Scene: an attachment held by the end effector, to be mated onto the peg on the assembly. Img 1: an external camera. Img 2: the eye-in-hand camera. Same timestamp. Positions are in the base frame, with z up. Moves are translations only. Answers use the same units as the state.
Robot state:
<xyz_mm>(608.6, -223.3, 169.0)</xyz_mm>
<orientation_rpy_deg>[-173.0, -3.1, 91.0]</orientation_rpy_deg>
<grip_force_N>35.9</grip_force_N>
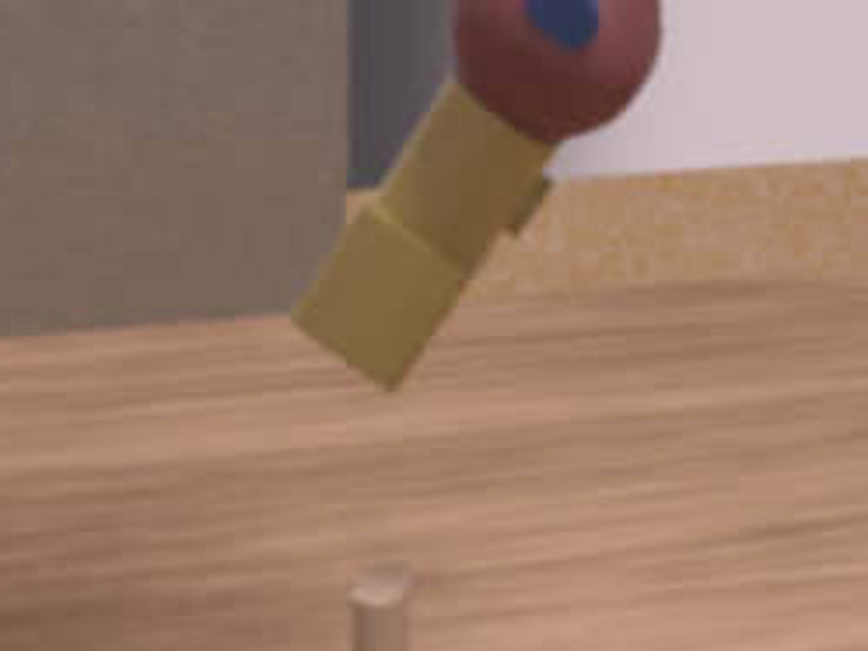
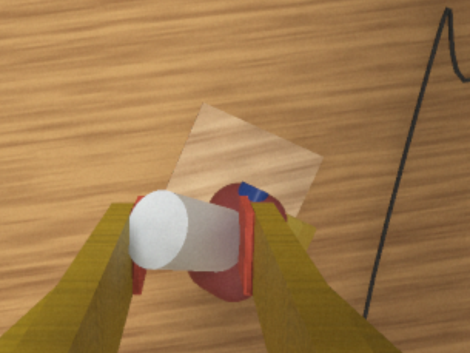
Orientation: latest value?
[-173.0, -3.1, 91.0]
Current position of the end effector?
(608.6, -223.3, 169.0)
